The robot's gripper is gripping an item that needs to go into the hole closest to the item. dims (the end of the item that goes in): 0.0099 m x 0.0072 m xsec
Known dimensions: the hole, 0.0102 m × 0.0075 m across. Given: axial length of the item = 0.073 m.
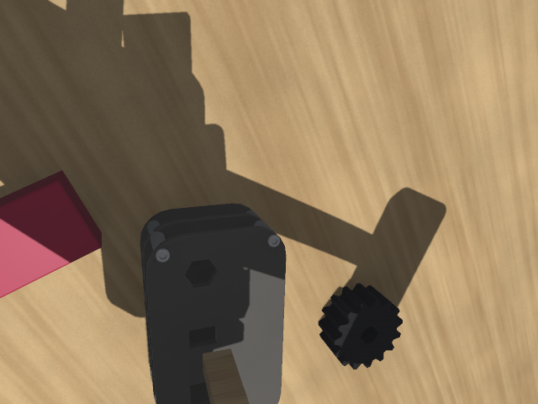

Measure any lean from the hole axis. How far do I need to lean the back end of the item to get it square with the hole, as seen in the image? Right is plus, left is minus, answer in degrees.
4°

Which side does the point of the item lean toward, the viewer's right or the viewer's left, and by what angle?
The viewer's right, 4°

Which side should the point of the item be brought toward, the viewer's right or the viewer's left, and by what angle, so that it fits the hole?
The viewer's left, 4°

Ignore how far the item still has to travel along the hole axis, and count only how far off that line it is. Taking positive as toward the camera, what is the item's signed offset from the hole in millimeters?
-3.4 mm

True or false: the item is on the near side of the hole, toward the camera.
False

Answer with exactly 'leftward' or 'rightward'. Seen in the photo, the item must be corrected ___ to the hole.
leftward

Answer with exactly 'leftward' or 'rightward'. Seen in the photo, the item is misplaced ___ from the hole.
rightward
